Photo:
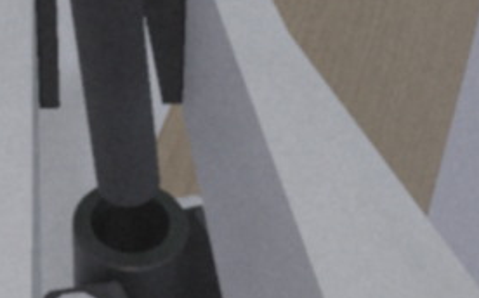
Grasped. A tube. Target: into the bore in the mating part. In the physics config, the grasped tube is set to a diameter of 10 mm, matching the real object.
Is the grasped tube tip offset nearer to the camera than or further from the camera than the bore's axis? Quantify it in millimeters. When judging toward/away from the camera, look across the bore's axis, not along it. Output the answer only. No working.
1.6 mm nearer
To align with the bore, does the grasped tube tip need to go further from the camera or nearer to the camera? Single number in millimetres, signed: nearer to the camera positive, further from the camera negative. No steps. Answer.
-1.6
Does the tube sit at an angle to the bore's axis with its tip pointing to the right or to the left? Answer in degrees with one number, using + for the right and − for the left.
5
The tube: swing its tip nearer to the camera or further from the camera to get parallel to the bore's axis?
nearer
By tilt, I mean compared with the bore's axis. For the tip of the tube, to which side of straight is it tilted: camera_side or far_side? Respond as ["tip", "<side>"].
["tip", "far_side"]
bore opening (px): [129, 220]
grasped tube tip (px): [128, 179]
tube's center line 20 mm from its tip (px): [116, 83]
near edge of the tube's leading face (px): [128, 206]
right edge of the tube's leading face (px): [160, 179]
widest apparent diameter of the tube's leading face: 64 px
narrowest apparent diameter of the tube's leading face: 51 px
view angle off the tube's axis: 42 deg
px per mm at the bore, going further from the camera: 4.8
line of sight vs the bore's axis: 44 deg
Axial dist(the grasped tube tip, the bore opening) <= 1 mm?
no
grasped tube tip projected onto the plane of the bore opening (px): [127, 228]
